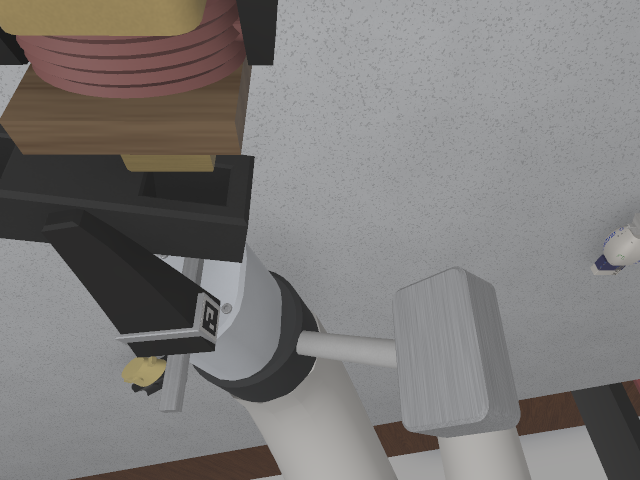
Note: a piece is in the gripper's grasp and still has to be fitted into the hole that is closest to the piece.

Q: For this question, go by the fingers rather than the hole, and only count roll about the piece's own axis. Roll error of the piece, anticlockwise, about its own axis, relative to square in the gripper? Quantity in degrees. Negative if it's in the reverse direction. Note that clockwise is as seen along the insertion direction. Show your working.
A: Across its tip, its midline runs from [136, 154] to [215, 154]
Square in the fingers, that would run from [136, 154] to [215, 154]
So it's rolled about 0°
Answer: 0

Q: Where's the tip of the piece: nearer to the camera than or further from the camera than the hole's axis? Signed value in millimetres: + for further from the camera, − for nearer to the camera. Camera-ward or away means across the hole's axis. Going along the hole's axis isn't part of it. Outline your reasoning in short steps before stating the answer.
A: Tip at [175, 154], hole at [188, 179]
Gap along the axis ≈ 10.6 mm
Pushed straight in, it lands at [177, 174]
Its miss has a component of 5.2 px further from the camera
Scale that way ≈ 2.34 px/mm
Offset = 5.2 / 2.34 = 2.2 mm
Answer: 2.2

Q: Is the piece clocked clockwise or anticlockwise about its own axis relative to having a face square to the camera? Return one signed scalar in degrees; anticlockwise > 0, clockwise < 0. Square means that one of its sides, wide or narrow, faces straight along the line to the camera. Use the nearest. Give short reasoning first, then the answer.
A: Across its tip, its midline runs from [136, 154] to [215, 154]
Square to the camera, that would run from [136, 165] to [214, 143]
So it's rolled about 23° clockwise
Answer: -23

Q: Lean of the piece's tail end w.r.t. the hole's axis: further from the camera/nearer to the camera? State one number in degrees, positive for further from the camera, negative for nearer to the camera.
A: 5

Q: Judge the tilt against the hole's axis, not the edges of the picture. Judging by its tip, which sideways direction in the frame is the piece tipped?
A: Right

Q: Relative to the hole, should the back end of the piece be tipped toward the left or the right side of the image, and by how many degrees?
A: Toward the right side, 11 degrees

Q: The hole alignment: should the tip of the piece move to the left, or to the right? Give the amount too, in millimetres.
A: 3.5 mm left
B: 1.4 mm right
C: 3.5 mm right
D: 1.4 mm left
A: C

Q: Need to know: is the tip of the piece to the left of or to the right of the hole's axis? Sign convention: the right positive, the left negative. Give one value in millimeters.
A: -3.5

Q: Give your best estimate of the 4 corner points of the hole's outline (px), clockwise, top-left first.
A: [151, 156], [231, 167], [226, 204], [141, 193]

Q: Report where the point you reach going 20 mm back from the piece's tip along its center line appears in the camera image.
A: [158, 105]

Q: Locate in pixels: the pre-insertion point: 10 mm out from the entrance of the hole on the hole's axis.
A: [187, 161]

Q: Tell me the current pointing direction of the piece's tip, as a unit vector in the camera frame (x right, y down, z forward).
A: [-0.01, 0.56, 0.83]

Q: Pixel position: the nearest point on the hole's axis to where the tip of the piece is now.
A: [187, 159]
